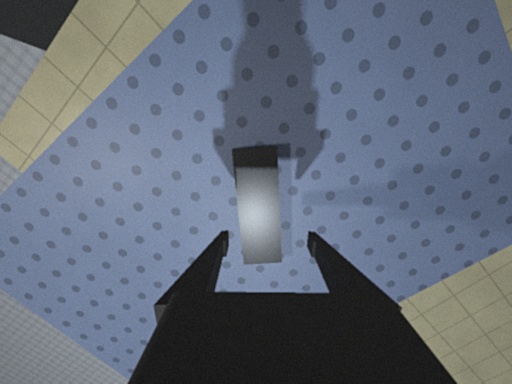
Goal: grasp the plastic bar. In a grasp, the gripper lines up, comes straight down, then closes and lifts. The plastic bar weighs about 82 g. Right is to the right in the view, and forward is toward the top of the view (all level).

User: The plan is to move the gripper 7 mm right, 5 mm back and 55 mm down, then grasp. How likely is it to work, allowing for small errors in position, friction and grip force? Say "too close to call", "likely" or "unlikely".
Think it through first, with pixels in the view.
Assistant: Open fingertips: [242, 215] and [301, 215]
Their height above the table: 22 mm
Way in: clear.
Between the pads: nothing. They close 6 mm short of it.
Answer: unlikely
